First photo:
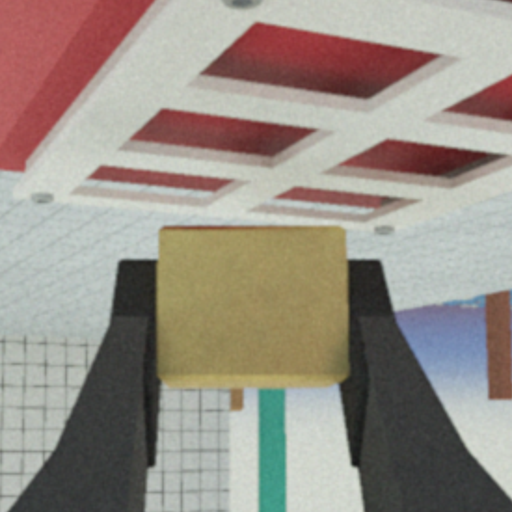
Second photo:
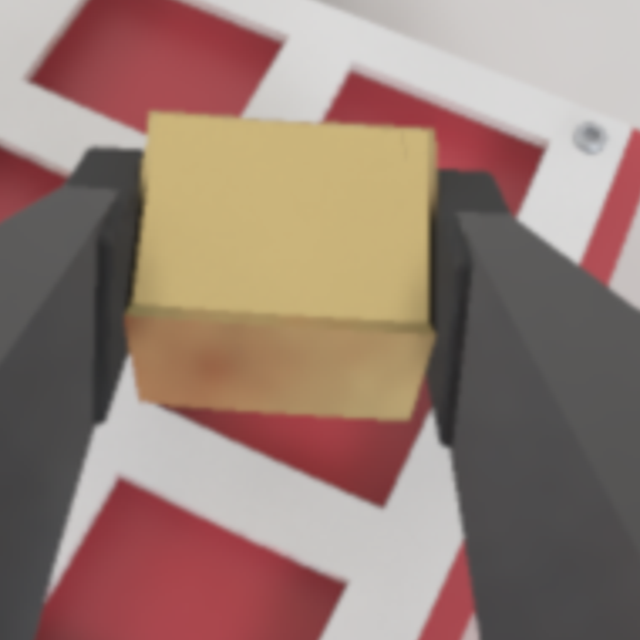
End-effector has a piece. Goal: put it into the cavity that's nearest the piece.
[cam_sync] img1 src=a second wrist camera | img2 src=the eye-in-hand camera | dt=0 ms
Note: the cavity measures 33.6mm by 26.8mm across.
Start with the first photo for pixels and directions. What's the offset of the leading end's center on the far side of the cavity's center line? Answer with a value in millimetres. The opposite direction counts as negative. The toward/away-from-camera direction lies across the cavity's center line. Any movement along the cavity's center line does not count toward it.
-0.6

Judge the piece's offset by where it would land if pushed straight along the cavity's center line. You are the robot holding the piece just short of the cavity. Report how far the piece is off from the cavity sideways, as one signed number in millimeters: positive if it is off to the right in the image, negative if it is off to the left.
+4.8 mm

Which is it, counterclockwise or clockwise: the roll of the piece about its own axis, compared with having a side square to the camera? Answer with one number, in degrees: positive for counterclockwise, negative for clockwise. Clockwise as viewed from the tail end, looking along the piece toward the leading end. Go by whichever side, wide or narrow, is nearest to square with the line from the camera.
-2

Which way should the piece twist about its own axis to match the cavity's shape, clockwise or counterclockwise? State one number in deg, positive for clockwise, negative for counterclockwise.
22

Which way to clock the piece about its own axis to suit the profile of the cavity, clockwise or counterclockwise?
Clockwise

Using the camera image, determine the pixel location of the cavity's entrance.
(223, 141)

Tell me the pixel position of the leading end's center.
(249, 239)

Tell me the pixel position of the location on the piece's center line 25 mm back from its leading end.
(250, 375)

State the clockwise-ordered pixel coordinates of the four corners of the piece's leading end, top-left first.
(163, 225), (340, 225), (324, 251), (170, 251)

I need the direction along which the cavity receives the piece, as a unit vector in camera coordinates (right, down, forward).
[0.00, -0.99, 0.12]

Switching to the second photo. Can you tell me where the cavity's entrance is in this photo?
(311, 375)

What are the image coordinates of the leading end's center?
(279, 320)

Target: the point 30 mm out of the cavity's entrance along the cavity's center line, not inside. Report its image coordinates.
(323, 277)

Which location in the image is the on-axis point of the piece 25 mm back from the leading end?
(286, 223)

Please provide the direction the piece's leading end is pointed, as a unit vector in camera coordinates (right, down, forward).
[-0.03, 0.62, 0.78]

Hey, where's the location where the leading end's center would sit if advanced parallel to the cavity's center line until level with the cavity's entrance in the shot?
(275, 377)

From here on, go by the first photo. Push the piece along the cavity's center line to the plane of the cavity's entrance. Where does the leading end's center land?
(249, 140)
